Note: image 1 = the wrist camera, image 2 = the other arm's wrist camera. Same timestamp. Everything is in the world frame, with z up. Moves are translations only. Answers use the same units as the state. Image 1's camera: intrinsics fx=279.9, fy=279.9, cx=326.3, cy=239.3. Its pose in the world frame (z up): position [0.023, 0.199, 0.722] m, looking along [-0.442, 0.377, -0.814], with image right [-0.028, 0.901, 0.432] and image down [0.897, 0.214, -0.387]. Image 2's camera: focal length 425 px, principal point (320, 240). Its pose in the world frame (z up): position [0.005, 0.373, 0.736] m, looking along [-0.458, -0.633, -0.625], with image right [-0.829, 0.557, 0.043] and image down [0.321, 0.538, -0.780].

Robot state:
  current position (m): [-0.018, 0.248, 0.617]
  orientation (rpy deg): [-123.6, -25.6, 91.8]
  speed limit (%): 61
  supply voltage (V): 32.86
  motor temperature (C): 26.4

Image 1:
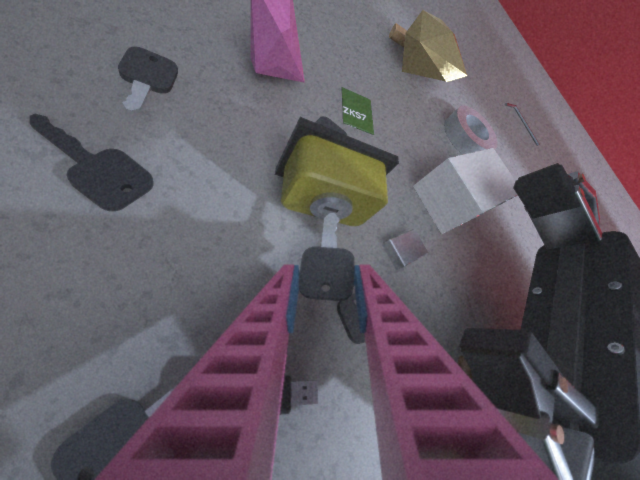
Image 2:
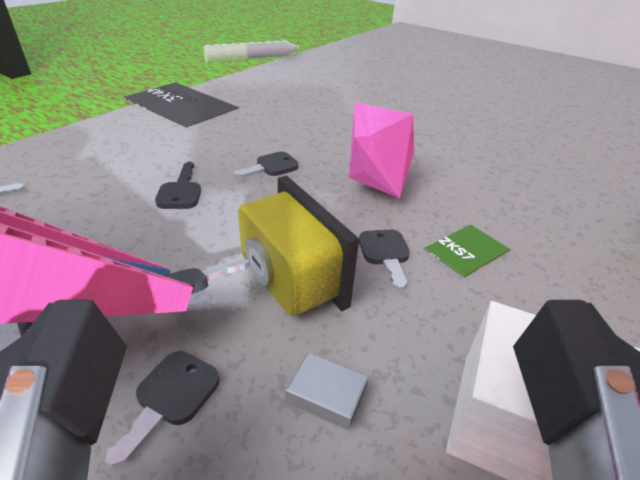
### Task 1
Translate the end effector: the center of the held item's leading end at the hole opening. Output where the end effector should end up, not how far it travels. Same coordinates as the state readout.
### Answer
[-0.021, 0.248, 0.616]
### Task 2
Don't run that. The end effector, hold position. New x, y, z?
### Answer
[-0.018, 0.248, 0.617]
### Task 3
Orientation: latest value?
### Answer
[-123.6, -25.6, 91.8]
